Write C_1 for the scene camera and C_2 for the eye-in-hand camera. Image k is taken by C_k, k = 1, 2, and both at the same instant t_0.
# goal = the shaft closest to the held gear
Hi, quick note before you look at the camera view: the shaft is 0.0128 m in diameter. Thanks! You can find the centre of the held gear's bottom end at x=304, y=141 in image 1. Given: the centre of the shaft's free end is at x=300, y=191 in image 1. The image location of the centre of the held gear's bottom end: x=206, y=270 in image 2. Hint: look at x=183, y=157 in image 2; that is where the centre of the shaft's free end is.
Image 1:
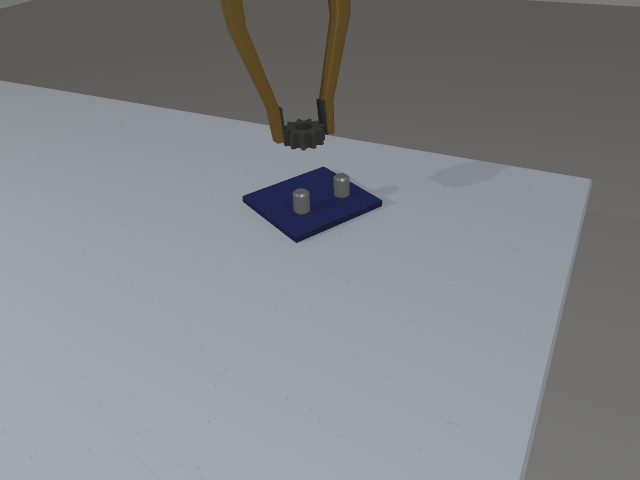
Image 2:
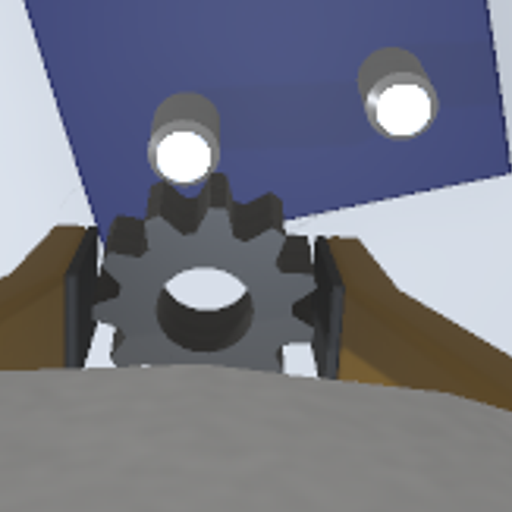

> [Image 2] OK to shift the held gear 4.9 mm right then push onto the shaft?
No. That move goes the wrong way. Shift the held gear 4.9 mm left. Then guide it straight on.
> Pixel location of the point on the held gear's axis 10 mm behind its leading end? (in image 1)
x=303, y=128
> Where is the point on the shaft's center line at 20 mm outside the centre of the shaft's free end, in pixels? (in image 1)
x=299, y=167
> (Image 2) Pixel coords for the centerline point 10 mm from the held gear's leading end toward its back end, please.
x=205, y=305
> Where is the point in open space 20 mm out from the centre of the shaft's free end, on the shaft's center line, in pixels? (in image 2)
x=178, y=206
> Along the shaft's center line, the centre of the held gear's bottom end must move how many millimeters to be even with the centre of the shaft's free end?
40.4 mm
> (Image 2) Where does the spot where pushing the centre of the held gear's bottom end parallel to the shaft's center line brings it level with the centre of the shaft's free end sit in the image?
x=211, y=159
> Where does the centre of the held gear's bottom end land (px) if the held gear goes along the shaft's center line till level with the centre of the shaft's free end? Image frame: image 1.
x=306, y=190
